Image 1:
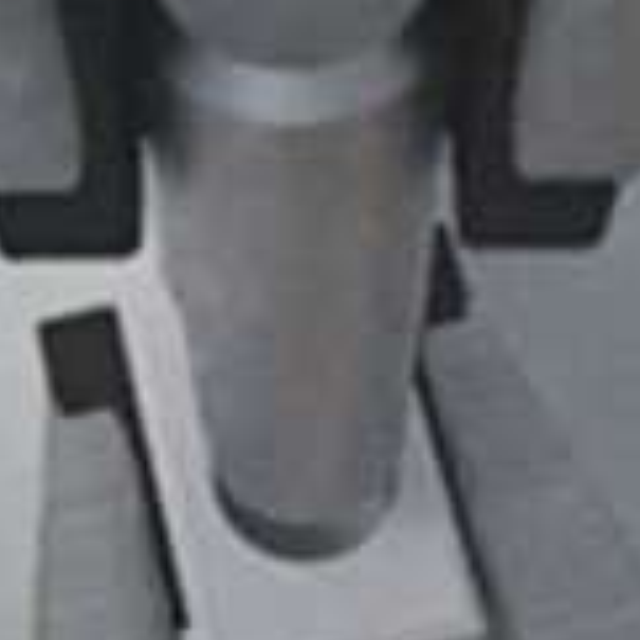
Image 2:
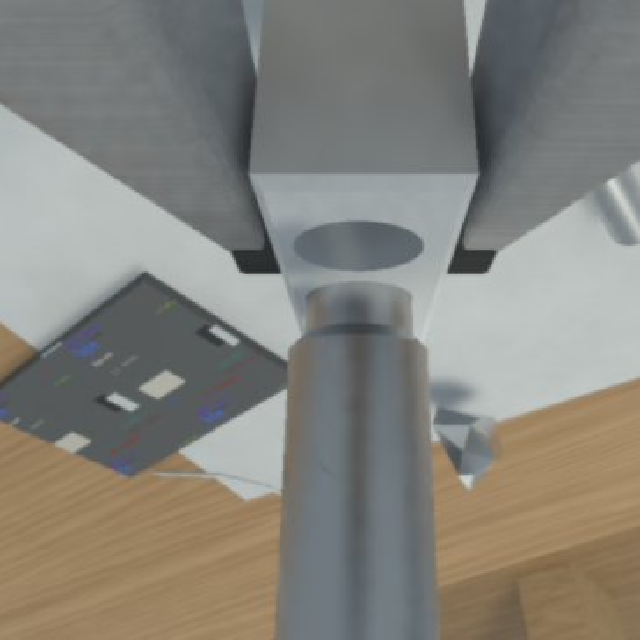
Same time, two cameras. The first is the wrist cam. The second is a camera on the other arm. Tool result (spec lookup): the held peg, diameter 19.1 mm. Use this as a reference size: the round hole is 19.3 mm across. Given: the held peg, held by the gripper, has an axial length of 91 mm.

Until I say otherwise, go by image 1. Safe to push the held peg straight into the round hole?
Yes. It's lined up and straight, so guide it straight in.
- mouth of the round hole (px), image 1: (305, 467)
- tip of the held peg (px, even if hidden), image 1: (304, 429)
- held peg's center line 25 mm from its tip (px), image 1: (302, 344)
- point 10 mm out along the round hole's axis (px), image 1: (304, 439)
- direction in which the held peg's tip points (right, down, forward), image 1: [0.02, 0.44, 0.90]
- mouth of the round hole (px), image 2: (358, 248)
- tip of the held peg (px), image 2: (358, 337)
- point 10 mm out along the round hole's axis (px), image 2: (358, 313)
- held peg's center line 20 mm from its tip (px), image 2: (357, 494)
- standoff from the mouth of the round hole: 13.5 mm
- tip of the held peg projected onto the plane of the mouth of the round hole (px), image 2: (358, 248)
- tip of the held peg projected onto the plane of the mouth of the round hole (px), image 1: (305, 467)
